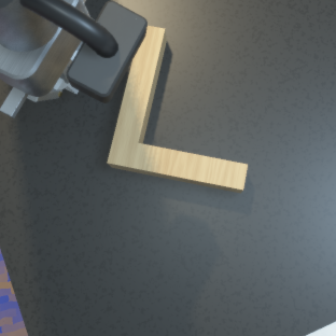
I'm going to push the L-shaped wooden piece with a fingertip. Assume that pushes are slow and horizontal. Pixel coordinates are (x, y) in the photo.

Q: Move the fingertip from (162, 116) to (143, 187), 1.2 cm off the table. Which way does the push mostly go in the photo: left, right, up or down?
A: down

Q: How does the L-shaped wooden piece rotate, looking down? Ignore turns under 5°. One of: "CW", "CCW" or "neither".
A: neither
